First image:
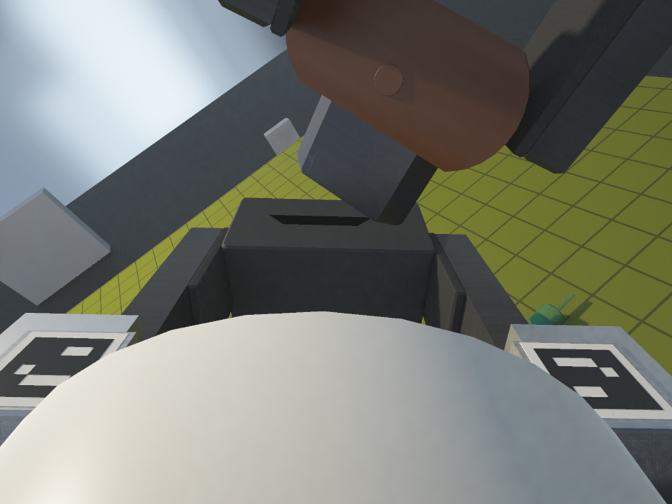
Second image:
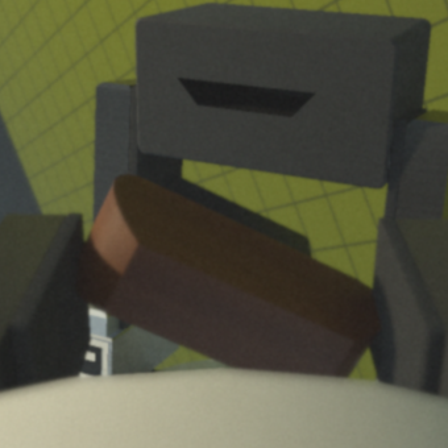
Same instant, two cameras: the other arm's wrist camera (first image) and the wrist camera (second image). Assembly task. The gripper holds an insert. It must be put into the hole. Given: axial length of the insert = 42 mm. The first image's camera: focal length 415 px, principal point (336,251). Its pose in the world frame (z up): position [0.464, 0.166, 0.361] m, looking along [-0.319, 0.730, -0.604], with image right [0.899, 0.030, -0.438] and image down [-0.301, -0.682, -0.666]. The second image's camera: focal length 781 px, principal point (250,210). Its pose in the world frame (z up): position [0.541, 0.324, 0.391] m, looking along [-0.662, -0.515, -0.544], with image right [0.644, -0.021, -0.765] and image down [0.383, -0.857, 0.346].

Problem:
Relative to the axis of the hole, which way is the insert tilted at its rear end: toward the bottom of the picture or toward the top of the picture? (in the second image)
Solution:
down

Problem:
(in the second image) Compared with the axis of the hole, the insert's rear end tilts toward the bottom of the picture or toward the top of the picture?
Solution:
down

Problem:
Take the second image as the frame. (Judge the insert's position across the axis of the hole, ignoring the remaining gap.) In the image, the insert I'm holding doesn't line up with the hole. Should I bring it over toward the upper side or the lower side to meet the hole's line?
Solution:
upper

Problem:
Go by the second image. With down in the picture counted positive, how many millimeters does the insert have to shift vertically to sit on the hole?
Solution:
-19 mm

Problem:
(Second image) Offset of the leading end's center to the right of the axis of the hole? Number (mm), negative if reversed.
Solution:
5

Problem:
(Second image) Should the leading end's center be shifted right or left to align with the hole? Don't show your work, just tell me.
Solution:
left

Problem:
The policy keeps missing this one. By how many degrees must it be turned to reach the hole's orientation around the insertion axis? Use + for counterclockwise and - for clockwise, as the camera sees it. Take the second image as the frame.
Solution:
26°

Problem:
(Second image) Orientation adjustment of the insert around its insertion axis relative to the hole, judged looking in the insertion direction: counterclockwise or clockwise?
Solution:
counterclockwise
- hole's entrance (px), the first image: (320,220)
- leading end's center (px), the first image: (341,194)
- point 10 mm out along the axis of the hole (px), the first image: (320,189)
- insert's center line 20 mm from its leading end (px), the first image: (382,115)
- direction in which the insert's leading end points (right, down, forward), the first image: [-0.42, 0.75, 0.52]
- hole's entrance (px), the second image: (243,98)
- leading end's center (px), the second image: (232,214)
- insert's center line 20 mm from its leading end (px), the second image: (231,260)
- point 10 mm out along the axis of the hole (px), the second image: (224,108)
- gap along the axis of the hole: 17 mm
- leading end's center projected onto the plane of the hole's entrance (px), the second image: (265,187)
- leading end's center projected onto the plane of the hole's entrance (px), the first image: (339,256)

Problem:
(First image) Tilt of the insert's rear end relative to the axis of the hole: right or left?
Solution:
right

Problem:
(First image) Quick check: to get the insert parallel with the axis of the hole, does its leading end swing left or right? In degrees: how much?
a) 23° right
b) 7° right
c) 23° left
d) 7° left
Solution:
a
